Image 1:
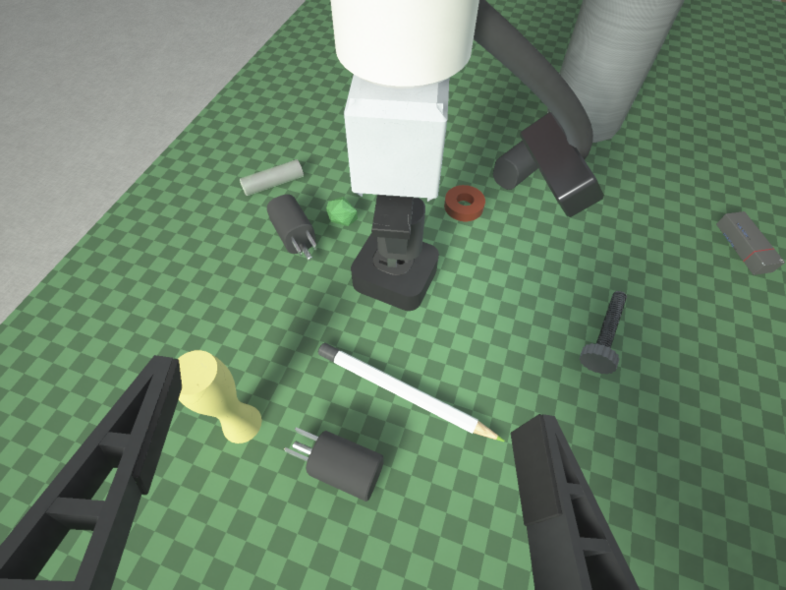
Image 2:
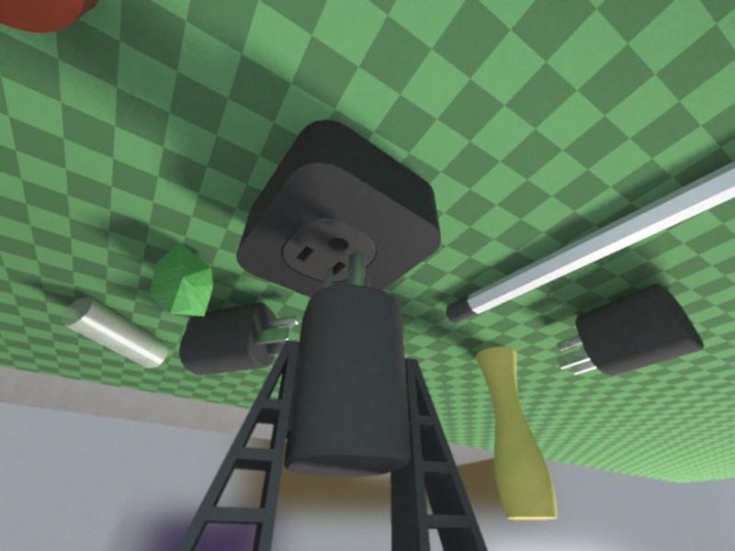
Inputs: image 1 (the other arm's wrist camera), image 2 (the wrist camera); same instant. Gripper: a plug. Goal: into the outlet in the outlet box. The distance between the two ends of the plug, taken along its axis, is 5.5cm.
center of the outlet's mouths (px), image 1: (393, 258)
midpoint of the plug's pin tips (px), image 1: (399, 260)
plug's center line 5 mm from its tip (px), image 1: (399, 256)
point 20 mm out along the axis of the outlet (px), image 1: (393, 241)
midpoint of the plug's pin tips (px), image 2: (351, 267)
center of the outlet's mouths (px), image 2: (328, 254)
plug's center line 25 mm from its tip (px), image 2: (349, 340)
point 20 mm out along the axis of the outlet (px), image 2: (323, 305)
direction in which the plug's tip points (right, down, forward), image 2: [0.00, -0.80, 0.60]
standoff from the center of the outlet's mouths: 7.7 mm
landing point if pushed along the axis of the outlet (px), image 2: (352, 249)
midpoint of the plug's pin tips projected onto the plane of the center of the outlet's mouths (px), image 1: (399, 266)

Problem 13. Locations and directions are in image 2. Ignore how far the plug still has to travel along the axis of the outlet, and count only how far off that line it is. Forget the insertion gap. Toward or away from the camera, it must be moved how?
Away from the camera

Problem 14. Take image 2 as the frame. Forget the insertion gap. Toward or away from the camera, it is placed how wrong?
Too much toward the camera

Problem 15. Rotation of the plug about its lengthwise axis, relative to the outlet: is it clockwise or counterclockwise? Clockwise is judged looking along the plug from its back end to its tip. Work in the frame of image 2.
counterclockwise

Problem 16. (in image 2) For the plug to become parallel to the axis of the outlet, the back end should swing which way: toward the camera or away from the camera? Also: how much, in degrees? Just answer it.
0.4 degrees toward

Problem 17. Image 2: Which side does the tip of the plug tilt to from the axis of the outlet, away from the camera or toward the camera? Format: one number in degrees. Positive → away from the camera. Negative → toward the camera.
-0.4

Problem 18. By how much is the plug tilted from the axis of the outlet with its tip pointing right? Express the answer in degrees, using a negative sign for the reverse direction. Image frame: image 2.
-0.7

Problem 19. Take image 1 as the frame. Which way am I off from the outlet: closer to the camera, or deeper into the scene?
Closer to the camera.

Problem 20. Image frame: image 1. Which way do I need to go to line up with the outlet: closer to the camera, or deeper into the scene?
Deeper into the scene.
